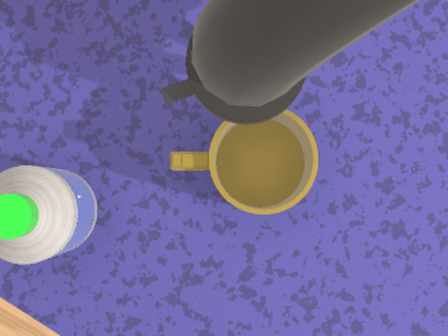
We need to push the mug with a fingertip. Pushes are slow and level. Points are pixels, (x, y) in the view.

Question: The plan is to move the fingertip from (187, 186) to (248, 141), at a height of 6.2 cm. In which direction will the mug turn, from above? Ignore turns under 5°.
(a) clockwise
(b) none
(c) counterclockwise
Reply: a
